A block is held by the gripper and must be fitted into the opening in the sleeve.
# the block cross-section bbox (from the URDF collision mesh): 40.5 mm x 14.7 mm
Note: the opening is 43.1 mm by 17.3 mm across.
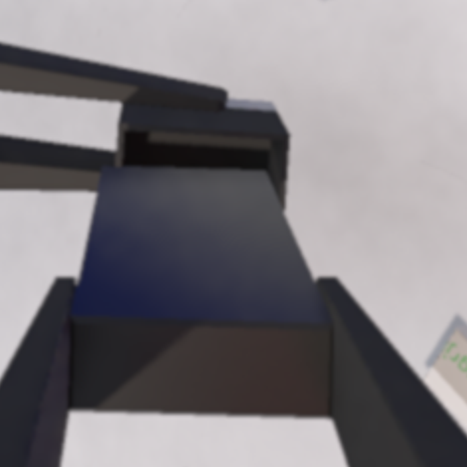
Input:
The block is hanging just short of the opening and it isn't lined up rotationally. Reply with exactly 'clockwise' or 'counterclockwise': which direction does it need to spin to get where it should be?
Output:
clockwise
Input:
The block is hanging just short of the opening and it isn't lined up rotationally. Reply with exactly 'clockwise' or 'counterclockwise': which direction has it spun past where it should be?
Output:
counterclockwise
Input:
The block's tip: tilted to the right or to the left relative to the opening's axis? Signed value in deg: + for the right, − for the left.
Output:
-0.8
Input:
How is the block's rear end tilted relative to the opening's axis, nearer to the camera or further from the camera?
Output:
nearer
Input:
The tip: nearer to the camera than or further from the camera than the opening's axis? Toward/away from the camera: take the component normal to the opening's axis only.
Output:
further
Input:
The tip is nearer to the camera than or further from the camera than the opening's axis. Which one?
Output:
further
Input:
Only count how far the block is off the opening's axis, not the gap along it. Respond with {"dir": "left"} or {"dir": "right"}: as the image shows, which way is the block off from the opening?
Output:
{"dir": "left"}
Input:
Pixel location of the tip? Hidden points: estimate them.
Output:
(182, 197)
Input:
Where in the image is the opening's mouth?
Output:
(201, 167)
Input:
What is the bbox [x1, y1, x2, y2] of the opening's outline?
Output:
[119, 129, 284, 204]
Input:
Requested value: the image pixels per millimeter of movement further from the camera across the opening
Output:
3.7
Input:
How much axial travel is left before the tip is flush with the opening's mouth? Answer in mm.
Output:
16 mm
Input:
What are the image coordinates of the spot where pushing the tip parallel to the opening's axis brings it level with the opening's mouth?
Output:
(181, 175)
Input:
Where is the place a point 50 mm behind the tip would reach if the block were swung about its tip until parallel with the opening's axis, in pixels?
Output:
(189, 297)
